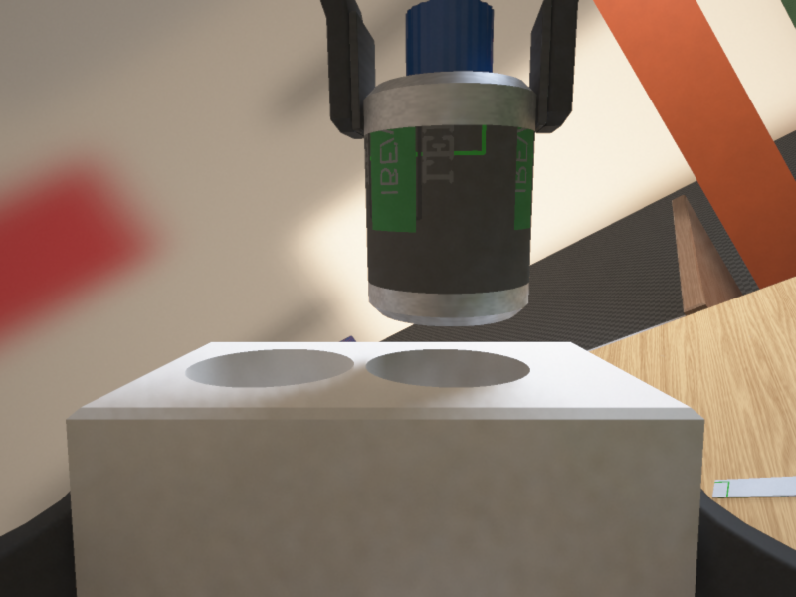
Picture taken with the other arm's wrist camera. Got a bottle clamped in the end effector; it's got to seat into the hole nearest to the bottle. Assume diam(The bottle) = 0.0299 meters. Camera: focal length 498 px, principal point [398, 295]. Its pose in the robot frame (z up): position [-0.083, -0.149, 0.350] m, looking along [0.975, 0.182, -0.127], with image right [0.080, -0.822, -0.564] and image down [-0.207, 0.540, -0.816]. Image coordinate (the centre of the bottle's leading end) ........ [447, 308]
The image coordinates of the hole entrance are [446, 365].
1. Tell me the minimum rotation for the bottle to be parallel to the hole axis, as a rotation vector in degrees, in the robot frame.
[0, 5, 3]
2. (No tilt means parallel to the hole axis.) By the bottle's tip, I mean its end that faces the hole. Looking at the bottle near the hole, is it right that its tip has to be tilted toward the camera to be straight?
Yes
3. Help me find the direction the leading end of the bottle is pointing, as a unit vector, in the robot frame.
[-0.01, 0.56, -0.83]
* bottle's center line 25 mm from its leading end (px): [448, 174]
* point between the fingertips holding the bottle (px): [448, 133]
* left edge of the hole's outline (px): [366, 363]
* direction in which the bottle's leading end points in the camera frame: [0.01, 0.98, 0.20]
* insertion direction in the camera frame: [0.00, 1.00, 0.09]
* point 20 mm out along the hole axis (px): [447, 261]
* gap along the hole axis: 11.0 mm
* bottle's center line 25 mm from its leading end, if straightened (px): [448, 175]
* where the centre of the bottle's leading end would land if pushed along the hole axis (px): [446, 365]
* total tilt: 6.2°
